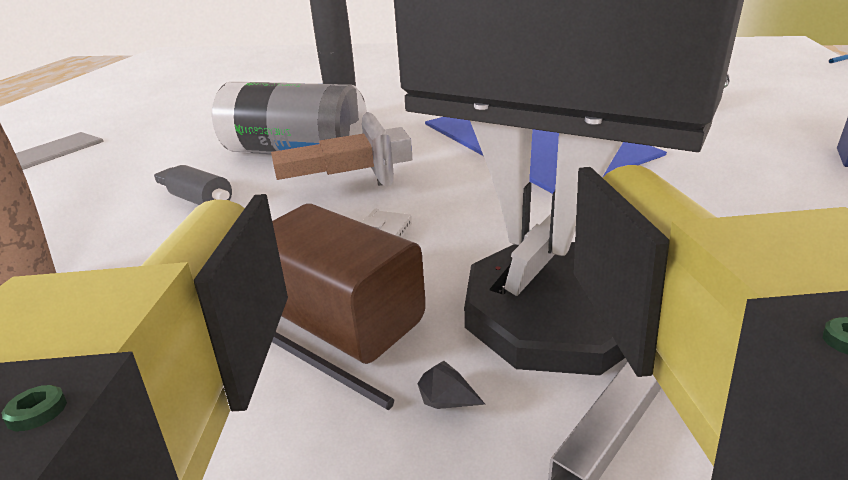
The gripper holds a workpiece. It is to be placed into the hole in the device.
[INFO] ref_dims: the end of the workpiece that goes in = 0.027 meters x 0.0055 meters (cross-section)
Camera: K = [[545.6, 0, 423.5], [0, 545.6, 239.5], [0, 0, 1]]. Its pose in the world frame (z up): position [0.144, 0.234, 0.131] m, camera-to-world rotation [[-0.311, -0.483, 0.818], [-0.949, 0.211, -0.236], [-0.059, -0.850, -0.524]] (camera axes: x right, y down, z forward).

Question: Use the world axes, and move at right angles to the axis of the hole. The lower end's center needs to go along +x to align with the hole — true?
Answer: yes
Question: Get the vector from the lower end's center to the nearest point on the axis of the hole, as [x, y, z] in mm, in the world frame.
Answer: [4.6, 4.9, 0.0]
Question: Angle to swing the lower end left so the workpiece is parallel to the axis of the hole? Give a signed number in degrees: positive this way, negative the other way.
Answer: -9
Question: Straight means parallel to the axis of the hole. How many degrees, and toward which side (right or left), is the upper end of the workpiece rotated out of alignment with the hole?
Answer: 9° to the right
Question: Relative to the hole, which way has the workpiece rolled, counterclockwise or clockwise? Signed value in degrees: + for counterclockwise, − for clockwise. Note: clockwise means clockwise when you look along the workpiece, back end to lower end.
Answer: -7
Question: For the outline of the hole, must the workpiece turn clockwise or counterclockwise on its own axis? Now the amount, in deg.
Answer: 7° counterclockwise
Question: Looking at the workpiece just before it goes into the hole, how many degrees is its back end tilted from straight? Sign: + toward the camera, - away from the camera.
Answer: +13°
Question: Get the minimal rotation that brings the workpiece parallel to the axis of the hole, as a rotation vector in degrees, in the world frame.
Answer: [-2, 16, 0]
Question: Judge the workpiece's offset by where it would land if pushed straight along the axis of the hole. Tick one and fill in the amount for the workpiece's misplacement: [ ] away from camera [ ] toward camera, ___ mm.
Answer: Toward camera, 2 mm
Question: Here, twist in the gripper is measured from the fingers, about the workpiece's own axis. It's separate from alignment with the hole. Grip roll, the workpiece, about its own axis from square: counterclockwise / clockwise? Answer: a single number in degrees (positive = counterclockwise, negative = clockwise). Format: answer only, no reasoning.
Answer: -9
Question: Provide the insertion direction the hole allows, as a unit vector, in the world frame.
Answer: [0.00, 0.00, -1.00]
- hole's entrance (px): [512, 272]
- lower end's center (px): [529, 271]
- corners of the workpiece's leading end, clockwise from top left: [542, 248], [554, 255], [516, 296], [503, 288]
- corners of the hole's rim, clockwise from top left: [519, 252], [533, 256], [503, 294], [488, 290]
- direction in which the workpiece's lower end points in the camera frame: [-0.07, 0.69, 0.72]
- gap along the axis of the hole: 2 mm
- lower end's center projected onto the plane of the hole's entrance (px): [529, 276]
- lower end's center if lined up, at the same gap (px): [512, 267]
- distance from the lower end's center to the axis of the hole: 7 mm
